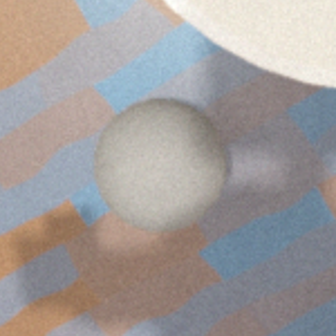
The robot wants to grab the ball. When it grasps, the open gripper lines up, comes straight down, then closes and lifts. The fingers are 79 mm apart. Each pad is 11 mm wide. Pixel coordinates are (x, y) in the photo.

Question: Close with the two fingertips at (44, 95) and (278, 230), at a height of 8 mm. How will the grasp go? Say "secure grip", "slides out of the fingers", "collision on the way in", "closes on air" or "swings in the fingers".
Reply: secure grip
